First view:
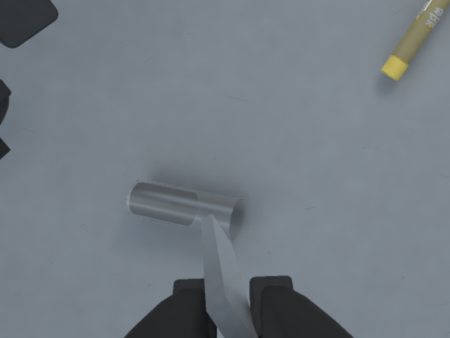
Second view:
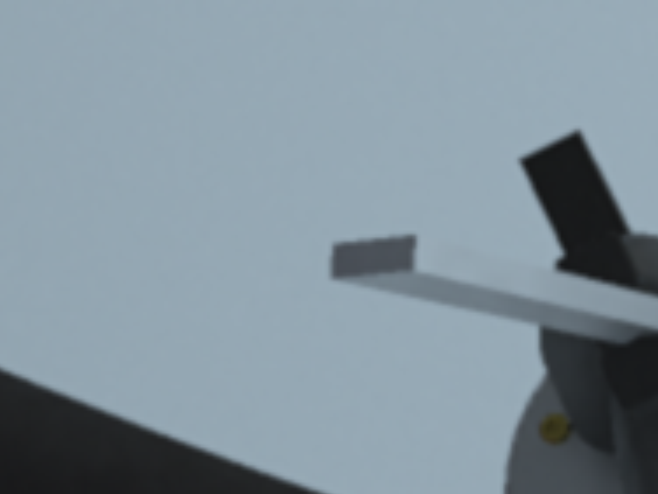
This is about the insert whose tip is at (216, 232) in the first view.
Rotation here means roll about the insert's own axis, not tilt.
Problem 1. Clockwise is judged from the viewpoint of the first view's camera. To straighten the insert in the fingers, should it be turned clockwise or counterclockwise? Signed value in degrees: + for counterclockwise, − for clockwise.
-32
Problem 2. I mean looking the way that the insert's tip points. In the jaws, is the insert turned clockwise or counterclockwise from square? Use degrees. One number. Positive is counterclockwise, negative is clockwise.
+32
